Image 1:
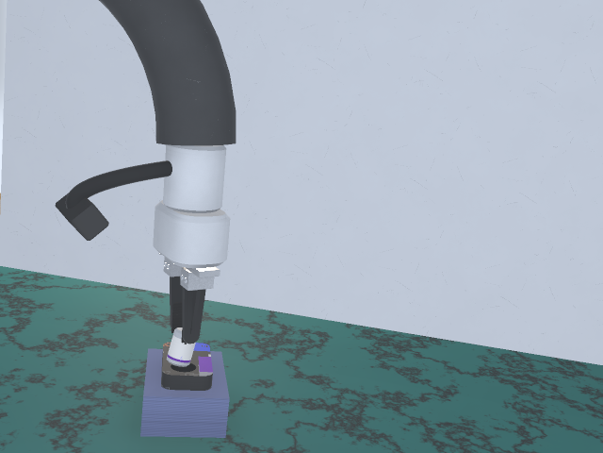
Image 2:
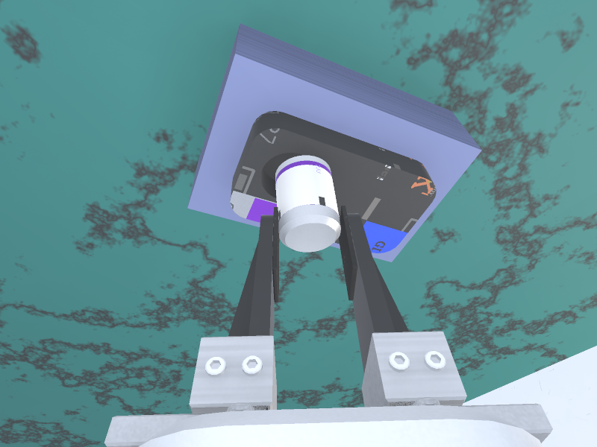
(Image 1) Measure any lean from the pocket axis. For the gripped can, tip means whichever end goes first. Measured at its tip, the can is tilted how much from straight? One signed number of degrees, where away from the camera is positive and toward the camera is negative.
-6°

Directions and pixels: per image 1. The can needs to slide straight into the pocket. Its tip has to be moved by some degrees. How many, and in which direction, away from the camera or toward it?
6 degrees, away from the camera.

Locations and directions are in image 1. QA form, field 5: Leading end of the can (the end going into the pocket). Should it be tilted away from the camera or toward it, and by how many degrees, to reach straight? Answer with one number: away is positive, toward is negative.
6°

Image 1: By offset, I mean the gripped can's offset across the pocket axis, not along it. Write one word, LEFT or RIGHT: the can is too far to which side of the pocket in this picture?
LEFT

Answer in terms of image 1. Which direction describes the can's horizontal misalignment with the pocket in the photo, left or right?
Left

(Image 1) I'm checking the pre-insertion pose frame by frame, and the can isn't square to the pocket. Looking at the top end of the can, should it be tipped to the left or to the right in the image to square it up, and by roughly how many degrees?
To the left, about 11°

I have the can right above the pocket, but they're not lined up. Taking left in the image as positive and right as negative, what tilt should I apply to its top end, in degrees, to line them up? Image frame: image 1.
11°

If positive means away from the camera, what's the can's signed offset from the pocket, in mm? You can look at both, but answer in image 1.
+3.0 mm

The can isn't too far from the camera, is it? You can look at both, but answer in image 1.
Yes, it is.
